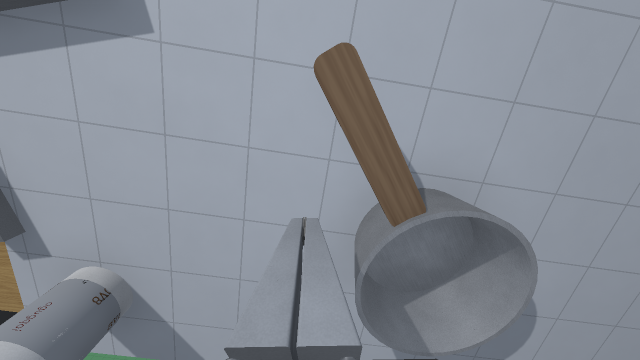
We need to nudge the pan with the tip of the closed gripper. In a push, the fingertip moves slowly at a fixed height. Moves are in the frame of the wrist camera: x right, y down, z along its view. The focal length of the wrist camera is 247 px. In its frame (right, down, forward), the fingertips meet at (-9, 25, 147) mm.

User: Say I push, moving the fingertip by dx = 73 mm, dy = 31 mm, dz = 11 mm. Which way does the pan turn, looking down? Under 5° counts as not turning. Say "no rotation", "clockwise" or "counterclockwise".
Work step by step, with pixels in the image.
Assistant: The push goes from (305, 221) to (419, 268).
In the image, it goes mostly right.
The center of mass is at (420, 252). Projected to the push's height, it's at (435, 275).
The push's line passes through the center of mass.
Pushing right, through the center of mass, slides it with almost no turn.
Answer: no rotation

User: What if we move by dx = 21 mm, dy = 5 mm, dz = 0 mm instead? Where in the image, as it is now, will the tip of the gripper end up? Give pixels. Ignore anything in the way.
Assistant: (340, 230)

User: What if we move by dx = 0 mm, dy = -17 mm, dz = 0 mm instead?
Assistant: (305, 194)

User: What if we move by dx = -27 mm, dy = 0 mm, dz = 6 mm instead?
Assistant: (262, 220)
